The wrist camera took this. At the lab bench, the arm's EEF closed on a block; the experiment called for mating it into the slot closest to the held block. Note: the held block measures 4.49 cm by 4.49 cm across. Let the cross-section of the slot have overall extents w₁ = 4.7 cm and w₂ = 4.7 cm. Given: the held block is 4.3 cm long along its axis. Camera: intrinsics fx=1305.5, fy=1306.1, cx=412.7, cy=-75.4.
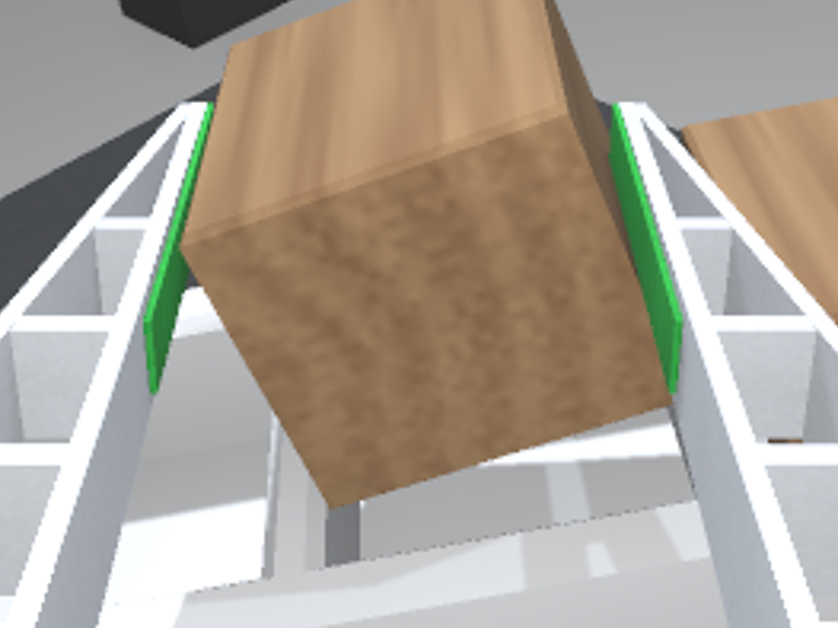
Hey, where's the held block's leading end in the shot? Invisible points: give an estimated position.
(495, 332)
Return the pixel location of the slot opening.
(497, 378)
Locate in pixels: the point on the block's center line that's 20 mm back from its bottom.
(440, 217)
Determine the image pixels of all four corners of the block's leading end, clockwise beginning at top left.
(353, 278), (623, 188), (680, 402), (340, 506)
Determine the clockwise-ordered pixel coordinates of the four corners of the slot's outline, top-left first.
(326, 298), (634, 241), (718, 482), (321, 554)
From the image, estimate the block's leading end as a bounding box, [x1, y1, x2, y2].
[340, 188, 680, 506]
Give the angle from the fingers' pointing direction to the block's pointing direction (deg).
88.1
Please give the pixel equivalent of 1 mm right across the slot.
7.5
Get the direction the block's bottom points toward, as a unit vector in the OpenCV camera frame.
[0.37, 0.85, 0.37]
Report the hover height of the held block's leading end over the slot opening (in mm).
4.8
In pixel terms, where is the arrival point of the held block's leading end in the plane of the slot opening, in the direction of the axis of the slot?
(501, 360)
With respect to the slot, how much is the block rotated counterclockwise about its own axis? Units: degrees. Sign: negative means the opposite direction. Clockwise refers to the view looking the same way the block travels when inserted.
-2.8
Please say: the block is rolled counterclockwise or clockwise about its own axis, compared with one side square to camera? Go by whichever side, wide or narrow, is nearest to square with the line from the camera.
clockwise
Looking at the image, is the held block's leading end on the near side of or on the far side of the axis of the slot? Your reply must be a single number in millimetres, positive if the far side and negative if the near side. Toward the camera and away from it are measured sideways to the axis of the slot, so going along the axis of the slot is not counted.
3.3
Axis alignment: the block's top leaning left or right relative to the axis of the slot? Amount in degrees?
11.4° left
